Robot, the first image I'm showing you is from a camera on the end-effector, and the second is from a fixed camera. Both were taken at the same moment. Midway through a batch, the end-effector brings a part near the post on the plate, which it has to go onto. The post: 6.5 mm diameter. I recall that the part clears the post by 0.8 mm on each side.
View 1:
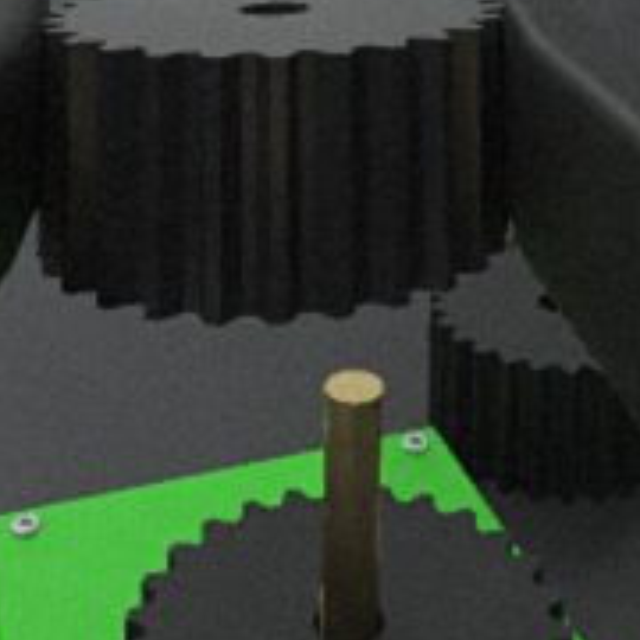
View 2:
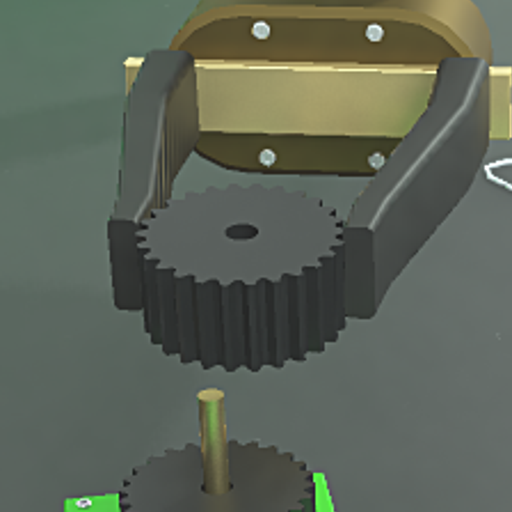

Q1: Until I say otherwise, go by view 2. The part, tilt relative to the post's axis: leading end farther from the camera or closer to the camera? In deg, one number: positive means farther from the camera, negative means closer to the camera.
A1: 7
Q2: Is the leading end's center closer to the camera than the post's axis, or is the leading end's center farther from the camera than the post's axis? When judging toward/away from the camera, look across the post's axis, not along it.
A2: Farther
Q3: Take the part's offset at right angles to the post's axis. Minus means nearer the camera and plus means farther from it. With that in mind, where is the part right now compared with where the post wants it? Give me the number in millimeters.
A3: +3.0 mm
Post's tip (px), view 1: (354, 386)
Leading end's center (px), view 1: (275, 233)
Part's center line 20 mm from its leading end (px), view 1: (274, 43)
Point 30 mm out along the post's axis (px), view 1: (359, 119)
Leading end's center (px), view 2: (246, 316)
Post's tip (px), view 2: (210, 395)
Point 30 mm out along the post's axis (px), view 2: (203, 285)
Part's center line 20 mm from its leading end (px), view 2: (242, 245)
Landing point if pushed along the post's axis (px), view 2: (250, 387)
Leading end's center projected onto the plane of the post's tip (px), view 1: (272, 414)
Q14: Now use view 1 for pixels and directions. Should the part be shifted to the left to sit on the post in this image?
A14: No
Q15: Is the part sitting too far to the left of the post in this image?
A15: Yes
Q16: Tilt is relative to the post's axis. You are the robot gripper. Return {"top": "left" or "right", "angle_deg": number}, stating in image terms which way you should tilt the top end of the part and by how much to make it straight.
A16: {"top": "right", "angle_deg": 2}
